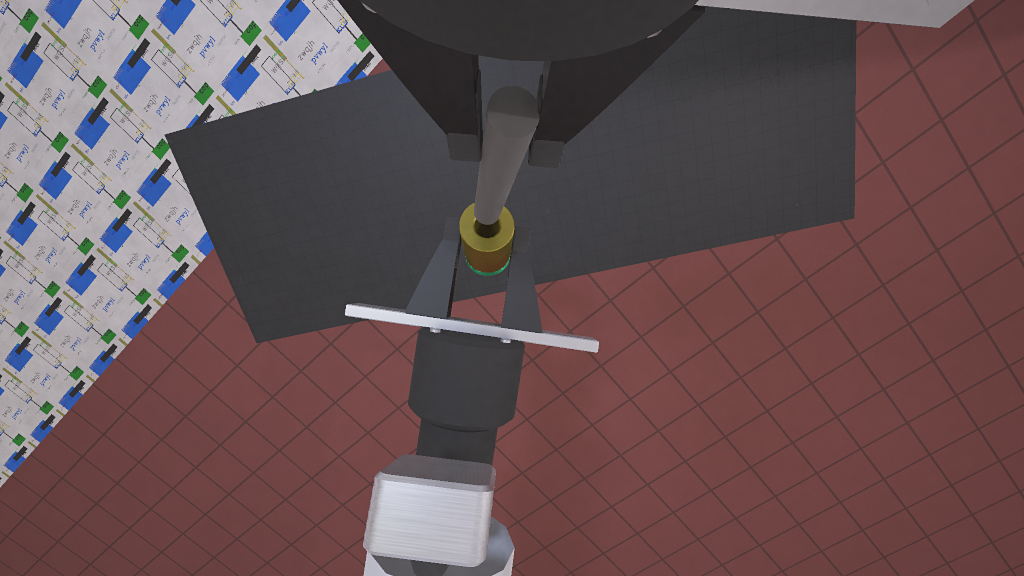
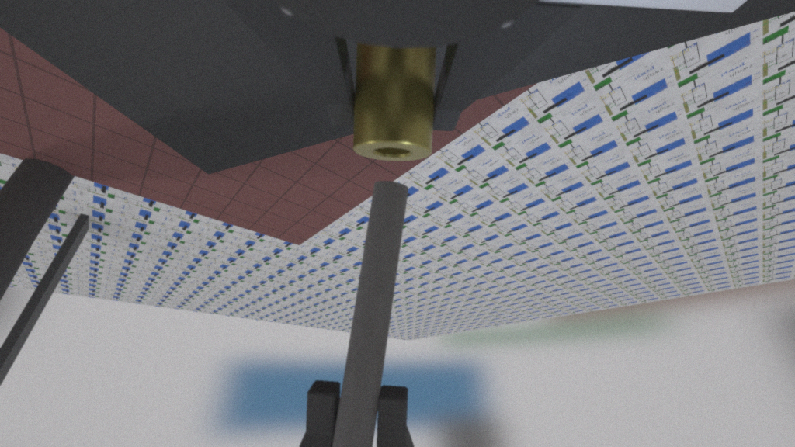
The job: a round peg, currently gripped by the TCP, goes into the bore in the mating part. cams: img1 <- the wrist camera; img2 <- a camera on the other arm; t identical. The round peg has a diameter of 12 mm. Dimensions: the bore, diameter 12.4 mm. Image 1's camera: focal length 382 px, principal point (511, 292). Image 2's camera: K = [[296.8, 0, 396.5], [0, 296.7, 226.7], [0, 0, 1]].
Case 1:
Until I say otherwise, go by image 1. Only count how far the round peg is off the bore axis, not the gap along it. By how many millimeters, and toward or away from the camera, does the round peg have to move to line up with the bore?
2 mm toward the camera.
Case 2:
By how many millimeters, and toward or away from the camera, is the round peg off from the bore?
2 mm away from the camera.
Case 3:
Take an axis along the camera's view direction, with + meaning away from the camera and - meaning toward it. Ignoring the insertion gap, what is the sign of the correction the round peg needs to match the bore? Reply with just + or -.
-
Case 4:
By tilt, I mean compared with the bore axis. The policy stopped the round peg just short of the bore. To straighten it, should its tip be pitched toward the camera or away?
Its tip should be pitched toward the camera.
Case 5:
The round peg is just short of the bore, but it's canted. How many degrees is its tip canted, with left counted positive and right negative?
+4.2°
